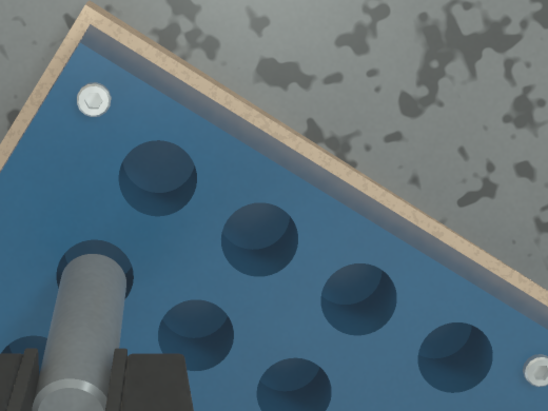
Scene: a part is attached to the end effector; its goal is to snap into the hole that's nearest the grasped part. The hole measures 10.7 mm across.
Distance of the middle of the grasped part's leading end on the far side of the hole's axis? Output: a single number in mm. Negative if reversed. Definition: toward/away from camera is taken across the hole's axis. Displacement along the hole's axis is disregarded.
-0.1
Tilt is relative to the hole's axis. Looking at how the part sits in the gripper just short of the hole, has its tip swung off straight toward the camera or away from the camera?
Its tip has swung 9° toward the camera.
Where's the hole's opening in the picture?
[95, 276]
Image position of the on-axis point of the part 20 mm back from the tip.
[80, 359]
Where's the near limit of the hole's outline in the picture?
[101, 240]
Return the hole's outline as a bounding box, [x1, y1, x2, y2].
[56, 239, 133, 312]
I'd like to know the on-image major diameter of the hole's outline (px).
77
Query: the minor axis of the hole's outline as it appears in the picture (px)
73
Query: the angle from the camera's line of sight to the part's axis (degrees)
29
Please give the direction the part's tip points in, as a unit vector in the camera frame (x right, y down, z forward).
[0.00, -0.37, 0.93]
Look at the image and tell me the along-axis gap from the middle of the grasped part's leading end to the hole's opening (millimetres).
1.8
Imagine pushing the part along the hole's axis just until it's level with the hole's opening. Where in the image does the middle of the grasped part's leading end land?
[95, 276]
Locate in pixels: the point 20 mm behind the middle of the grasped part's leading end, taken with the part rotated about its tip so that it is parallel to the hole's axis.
[83, 336]
